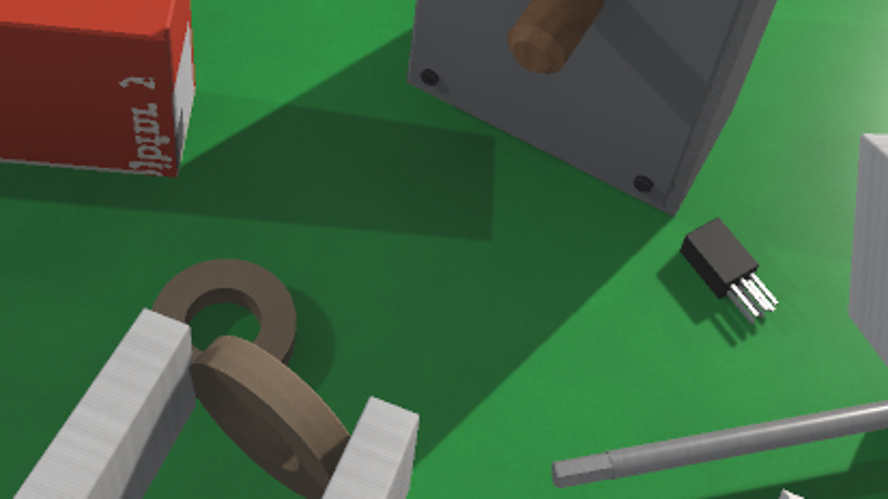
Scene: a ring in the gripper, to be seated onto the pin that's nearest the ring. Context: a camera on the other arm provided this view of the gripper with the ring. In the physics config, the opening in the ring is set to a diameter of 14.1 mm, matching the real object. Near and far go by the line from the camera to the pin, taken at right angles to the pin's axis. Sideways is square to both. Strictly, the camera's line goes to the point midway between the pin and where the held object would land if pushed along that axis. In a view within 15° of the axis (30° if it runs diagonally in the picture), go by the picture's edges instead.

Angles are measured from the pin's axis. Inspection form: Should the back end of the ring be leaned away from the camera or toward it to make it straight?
The back end should be leaned 5° toward the camera.

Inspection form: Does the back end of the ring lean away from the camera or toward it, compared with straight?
The back end leans 5° away from the camera.

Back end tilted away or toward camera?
away

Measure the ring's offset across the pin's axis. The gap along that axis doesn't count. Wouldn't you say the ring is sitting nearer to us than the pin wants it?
Yes

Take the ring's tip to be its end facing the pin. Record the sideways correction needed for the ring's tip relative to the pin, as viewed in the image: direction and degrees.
Left, 7°
